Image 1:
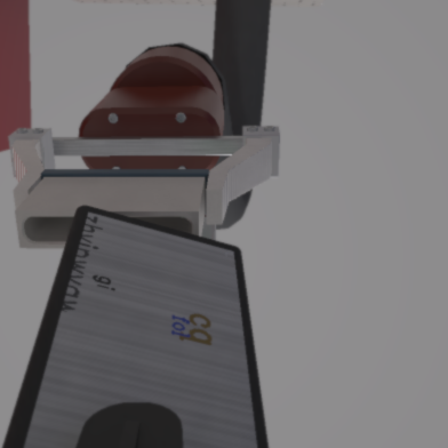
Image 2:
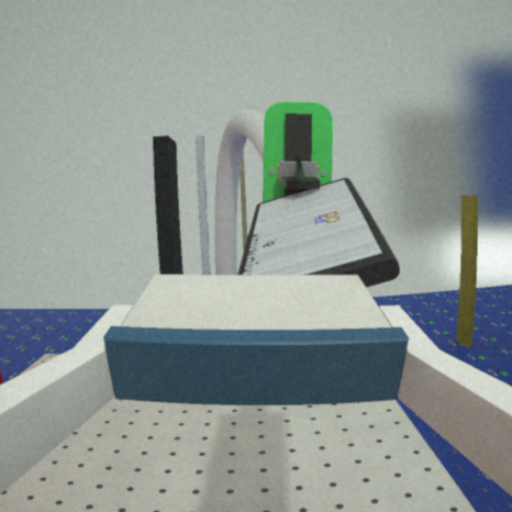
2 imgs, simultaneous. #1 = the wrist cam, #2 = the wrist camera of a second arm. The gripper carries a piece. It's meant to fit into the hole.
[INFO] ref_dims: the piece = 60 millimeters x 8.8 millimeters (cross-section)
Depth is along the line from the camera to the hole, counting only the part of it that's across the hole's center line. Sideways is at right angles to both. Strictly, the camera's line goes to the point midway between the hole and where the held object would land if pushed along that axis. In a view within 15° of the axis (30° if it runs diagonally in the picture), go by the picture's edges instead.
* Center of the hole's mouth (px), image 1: [106, 230]
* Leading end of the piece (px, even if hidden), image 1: [158, 235]
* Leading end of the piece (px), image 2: [313, 291]
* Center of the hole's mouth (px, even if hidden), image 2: [256, 296]
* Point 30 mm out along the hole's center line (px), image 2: [256, 266]
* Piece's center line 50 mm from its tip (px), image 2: [308, 236]
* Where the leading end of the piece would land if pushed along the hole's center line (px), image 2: [315, 295]
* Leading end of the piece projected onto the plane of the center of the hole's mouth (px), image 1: [160, 231]

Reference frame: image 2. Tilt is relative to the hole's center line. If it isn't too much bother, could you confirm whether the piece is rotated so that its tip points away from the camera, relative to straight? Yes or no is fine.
Yes

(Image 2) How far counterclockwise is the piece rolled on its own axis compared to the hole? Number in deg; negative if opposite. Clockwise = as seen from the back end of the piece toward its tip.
-19

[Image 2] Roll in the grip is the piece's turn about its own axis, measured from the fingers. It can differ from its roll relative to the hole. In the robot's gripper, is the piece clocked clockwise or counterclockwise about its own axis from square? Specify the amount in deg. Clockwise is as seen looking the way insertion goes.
Clockwise, 19°

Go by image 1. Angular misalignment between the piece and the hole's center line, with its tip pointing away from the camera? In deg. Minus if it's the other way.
-4

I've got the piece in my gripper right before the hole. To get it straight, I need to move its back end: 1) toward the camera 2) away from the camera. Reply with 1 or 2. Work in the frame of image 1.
1
